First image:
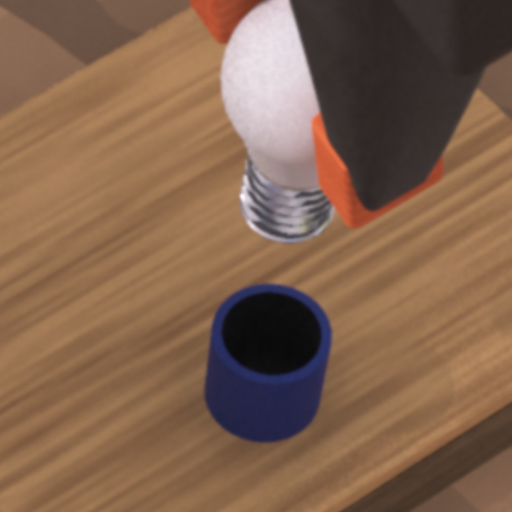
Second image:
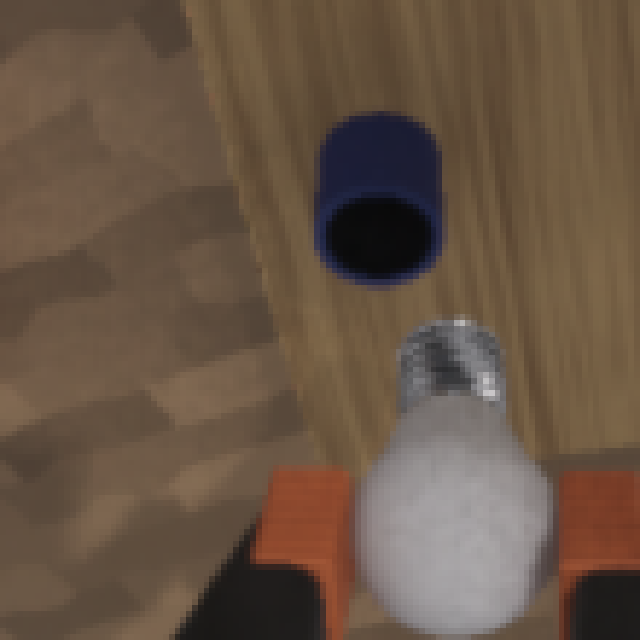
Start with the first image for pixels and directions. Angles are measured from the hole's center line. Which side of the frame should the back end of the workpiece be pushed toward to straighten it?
Left
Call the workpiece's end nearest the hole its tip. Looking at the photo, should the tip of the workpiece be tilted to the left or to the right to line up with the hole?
To the right.
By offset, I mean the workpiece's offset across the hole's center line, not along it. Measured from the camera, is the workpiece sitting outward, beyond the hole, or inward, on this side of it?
Outward
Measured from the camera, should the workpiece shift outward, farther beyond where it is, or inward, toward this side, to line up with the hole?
Inward
